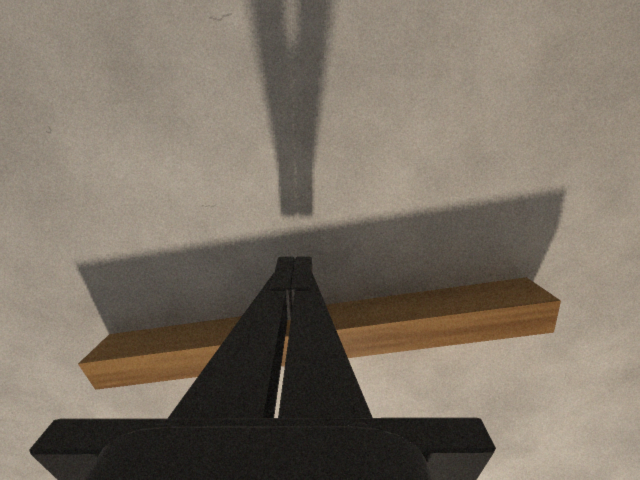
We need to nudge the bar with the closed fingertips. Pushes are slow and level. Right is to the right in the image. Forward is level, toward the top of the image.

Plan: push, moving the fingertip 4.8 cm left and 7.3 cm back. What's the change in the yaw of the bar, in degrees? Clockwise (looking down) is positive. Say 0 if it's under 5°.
-18

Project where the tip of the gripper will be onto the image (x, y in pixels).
(212, 389)

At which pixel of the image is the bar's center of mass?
(310, 333)

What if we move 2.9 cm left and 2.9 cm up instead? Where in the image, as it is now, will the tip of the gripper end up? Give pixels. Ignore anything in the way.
(202, 313)

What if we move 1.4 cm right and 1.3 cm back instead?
(326, 296)

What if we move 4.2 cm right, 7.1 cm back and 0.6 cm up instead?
(379, 398)
